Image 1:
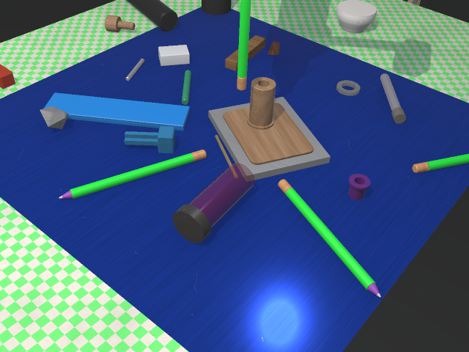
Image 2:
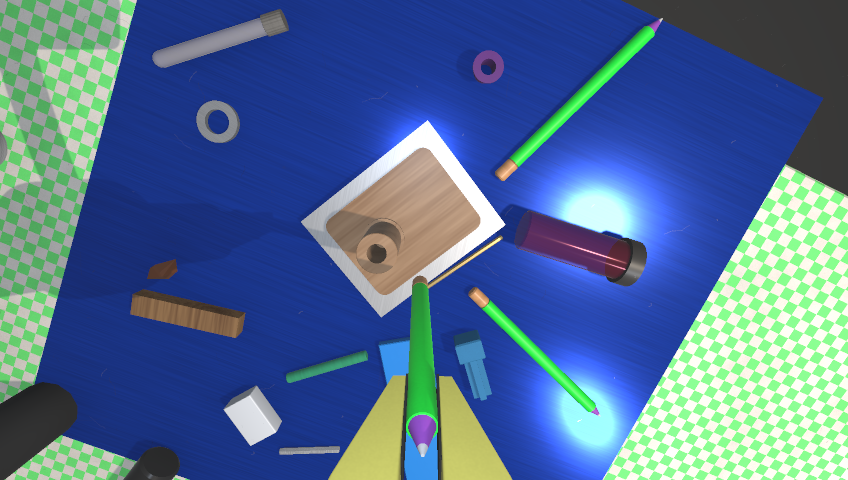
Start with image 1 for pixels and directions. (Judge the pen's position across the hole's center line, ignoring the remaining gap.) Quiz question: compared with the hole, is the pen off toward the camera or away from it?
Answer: Toward it

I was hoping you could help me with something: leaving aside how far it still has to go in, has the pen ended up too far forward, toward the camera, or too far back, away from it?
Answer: forward

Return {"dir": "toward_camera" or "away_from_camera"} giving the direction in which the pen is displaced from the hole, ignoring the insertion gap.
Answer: {"dir": "toward_camera"}

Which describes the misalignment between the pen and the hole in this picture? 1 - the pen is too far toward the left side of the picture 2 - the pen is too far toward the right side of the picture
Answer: 1

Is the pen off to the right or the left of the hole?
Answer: It's off to the left.
